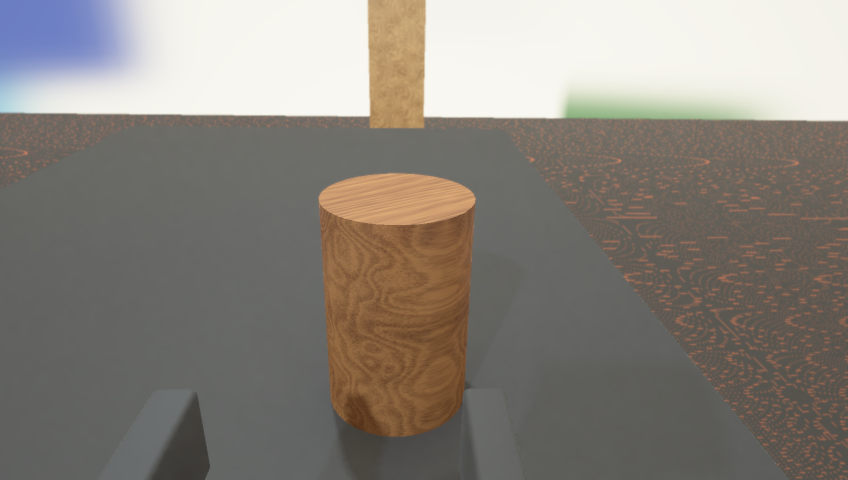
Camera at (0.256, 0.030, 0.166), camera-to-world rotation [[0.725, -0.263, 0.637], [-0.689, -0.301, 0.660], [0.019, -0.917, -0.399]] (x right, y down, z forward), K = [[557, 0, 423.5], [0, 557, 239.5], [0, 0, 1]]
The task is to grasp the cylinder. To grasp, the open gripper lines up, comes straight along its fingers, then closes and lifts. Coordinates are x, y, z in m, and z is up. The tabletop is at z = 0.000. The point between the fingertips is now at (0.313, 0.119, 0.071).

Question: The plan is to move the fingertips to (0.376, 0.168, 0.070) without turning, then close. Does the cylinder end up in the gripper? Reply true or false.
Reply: false
